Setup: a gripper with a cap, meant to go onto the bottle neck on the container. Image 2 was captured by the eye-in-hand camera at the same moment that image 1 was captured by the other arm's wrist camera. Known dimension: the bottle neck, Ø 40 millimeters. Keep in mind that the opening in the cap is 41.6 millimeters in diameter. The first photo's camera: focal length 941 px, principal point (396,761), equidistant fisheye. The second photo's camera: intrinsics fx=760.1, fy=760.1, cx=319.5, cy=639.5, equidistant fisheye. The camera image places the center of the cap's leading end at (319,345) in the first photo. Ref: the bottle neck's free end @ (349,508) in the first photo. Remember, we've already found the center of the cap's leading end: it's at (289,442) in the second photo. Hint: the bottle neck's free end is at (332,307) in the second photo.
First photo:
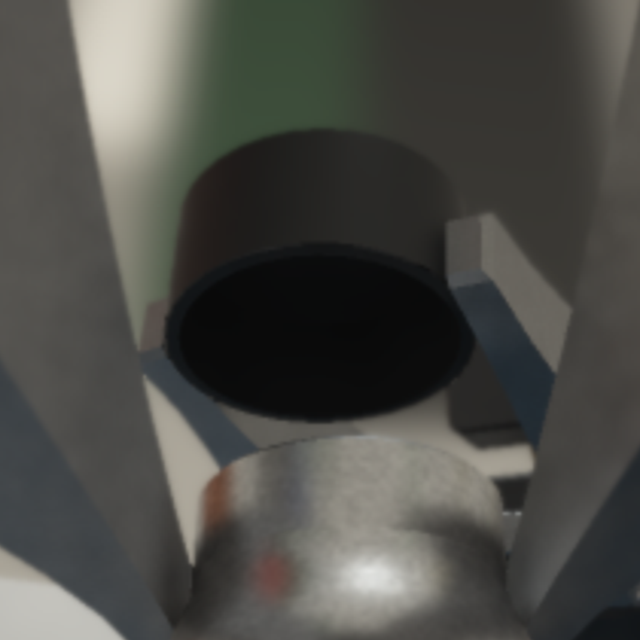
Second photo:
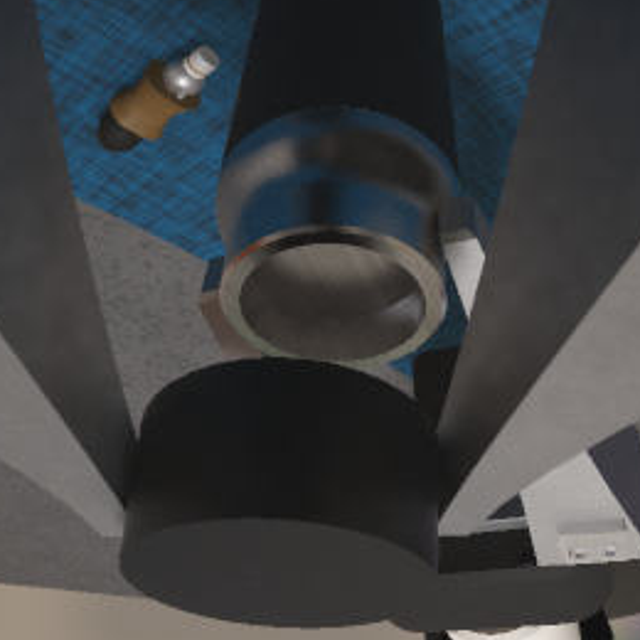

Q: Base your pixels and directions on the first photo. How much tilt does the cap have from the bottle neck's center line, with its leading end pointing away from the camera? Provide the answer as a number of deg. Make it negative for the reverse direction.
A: 0

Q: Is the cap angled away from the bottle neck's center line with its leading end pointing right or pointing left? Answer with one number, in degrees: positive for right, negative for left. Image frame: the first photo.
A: 0

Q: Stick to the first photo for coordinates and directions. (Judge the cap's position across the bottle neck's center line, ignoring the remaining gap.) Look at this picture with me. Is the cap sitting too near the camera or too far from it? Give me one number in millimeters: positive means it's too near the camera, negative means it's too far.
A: -4 mm

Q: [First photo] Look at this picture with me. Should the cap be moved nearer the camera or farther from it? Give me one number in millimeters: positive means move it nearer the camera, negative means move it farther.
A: +4 mm

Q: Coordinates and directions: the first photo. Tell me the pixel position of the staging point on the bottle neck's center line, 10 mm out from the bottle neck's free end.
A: (349,443)

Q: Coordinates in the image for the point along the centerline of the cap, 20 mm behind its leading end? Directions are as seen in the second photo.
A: (279,562)

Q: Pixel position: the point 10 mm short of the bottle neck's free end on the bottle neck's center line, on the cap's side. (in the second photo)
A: (329,352)

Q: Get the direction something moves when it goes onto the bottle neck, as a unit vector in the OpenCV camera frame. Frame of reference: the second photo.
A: [0.05, -0.96, 0.26]

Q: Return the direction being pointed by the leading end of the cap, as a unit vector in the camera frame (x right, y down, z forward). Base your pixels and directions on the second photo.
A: [0.05, -0.96, 0.26]

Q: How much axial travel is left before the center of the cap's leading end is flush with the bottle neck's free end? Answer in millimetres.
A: 29 mm

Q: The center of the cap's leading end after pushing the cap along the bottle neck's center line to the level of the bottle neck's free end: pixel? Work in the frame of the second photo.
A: (301,301)

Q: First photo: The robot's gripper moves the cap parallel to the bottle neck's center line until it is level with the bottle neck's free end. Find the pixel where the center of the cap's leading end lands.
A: (316,520)
